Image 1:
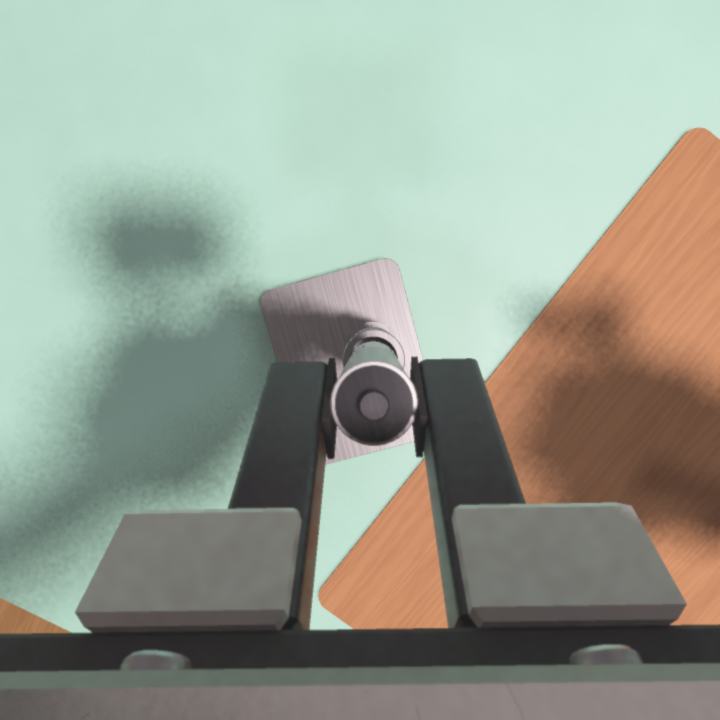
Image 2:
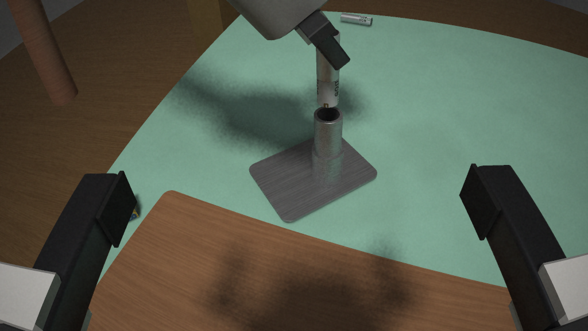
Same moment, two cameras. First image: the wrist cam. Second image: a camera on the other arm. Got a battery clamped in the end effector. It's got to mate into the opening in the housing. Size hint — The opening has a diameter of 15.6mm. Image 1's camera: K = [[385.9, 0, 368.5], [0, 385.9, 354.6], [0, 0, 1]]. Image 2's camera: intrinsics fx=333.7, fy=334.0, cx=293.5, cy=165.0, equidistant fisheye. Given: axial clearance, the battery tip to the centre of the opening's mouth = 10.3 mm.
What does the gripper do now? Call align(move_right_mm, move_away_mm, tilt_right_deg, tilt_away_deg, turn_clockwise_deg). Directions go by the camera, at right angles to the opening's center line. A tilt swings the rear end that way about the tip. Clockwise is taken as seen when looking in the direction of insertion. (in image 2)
align(0.4, 0.0, 0, 0, 0)
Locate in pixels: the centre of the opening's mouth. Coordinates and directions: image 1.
[373, 360]
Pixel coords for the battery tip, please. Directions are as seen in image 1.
[373, 365]
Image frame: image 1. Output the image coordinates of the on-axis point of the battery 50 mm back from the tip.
[374, 404]
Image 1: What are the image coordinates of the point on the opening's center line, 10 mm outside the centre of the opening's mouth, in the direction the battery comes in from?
[373, 364]
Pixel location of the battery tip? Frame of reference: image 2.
[327, 101]
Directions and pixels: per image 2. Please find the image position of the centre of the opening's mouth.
[328, 114]
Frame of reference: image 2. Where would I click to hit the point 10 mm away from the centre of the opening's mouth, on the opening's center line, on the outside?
[328, 102]
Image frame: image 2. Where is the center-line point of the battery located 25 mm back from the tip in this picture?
[327, 68]
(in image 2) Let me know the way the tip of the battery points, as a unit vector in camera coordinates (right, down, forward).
[0.06, 0.69, 0.72]
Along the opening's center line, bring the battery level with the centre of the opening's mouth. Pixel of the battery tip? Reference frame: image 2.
[327, 114]
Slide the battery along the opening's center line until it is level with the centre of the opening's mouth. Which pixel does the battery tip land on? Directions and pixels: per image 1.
[373, 361]
